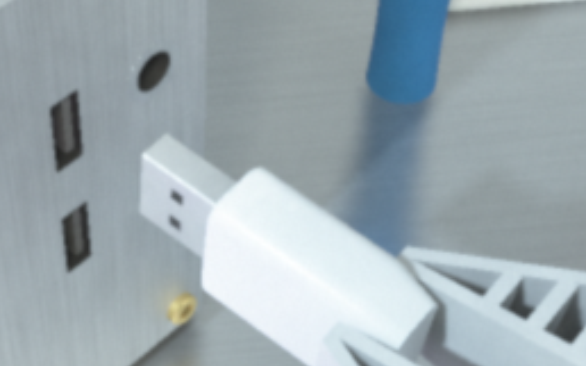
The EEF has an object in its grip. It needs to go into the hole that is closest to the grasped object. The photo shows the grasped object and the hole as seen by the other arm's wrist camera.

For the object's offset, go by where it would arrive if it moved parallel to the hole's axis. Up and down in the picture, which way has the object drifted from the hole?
Up

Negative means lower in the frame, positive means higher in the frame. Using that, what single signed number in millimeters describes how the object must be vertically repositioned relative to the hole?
-2.3 mm

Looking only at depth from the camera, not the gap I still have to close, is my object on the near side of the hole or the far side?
It's on the near side.

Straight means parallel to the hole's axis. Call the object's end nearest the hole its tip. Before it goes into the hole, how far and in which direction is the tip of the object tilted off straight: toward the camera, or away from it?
7.0° toward the camera

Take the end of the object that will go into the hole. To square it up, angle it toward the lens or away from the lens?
Away from the lens
